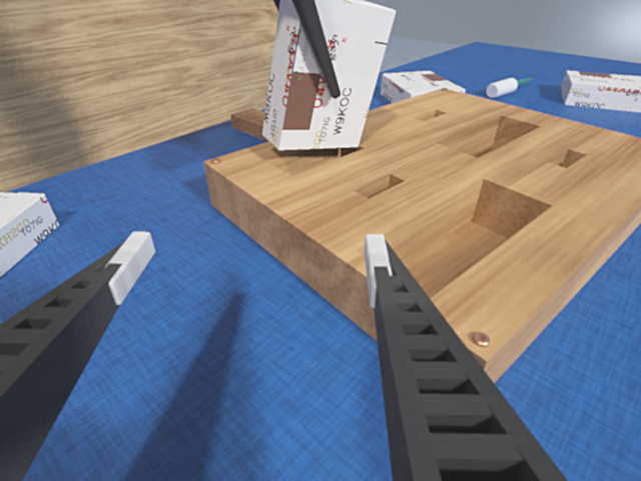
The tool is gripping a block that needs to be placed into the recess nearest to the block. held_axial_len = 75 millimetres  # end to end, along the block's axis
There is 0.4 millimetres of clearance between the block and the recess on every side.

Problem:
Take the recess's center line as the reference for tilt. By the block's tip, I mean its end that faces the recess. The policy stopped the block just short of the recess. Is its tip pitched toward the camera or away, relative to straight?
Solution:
Its tip is pitched toward the camera.

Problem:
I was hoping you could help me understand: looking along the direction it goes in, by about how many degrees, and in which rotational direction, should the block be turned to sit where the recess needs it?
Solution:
8° counterclockwise

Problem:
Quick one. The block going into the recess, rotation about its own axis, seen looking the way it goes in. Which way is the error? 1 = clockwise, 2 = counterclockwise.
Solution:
1

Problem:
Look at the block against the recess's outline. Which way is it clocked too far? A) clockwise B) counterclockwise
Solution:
A

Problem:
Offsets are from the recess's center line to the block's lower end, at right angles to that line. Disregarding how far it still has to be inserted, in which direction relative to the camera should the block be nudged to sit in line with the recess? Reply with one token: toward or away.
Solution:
toward

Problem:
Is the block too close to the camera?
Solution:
No.

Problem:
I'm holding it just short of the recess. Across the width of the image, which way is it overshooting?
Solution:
To the left.

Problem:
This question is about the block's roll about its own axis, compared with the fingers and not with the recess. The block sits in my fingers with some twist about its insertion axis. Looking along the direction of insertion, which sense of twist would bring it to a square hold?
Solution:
Clockwise

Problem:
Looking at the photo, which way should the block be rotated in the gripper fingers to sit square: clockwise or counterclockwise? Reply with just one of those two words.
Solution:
clockwise

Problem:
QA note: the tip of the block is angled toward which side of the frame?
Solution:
Left

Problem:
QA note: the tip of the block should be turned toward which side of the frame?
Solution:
Right

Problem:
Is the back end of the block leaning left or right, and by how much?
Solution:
Right, 12°
